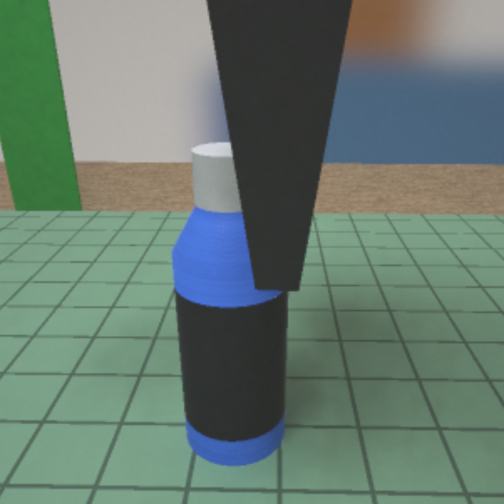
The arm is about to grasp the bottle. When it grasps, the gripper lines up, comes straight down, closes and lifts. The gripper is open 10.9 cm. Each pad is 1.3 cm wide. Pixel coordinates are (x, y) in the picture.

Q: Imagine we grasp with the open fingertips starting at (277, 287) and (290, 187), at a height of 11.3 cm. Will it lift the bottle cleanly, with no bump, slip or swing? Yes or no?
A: No
